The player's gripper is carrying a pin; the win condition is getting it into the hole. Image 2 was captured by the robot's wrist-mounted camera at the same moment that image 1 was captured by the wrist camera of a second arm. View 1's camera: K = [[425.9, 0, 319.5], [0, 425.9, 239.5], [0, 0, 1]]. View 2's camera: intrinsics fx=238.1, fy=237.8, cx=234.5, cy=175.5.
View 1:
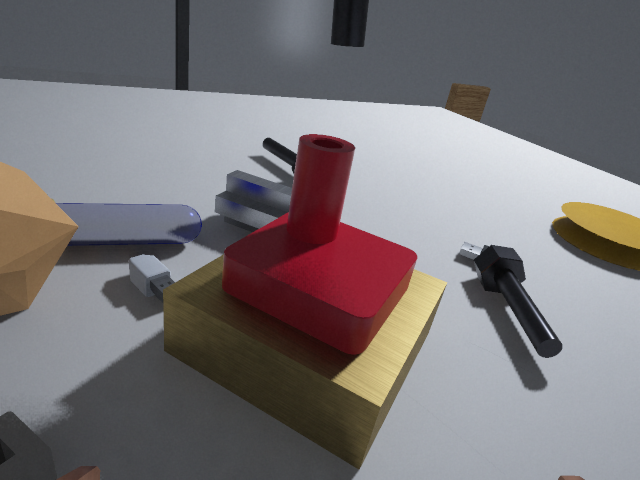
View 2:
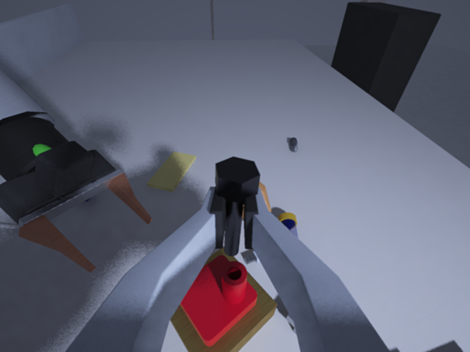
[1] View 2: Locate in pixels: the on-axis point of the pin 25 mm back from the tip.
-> [233, 226]
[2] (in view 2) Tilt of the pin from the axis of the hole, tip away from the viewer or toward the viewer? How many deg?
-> 5° toward
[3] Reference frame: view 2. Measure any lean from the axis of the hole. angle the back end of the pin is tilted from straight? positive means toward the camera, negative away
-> -5°
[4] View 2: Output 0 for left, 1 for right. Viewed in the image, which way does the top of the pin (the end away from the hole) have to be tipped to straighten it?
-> 0
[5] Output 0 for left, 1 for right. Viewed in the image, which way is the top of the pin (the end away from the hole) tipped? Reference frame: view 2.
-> 1
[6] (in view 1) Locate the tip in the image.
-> [347, 45]
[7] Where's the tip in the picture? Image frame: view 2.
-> [231, 249]
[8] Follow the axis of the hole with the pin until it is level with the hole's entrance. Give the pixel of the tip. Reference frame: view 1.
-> [329, 145]
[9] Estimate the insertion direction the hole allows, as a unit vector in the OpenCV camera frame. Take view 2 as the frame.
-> [-0.02, 0.75, 0.66]
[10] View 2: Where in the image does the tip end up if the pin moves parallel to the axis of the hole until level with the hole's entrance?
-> [231, 272]
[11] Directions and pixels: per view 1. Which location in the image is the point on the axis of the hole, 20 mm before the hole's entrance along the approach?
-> [337, 86]
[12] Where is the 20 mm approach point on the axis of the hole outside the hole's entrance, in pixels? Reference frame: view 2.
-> [234, 259]
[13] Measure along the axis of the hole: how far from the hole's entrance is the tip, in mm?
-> 33 mm
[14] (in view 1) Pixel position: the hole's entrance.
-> [327, 142]
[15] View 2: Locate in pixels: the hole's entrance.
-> [234, 272]
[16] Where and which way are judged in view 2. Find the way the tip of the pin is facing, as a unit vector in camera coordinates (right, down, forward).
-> [-0.05, 0.81, 0.59]
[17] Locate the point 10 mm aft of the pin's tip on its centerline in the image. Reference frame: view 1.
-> [350, 10]
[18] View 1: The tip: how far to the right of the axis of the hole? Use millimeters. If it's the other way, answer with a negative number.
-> 1
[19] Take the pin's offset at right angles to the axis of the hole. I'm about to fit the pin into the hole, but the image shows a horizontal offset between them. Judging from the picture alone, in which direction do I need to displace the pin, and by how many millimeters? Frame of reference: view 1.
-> Left, 1 mm.
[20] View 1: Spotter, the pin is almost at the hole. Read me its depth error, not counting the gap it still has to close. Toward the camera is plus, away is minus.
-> +2 mm
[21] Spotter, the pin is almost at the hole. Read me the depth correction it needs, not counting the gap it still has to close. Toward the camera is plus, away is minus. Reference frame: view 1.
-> -2 mm
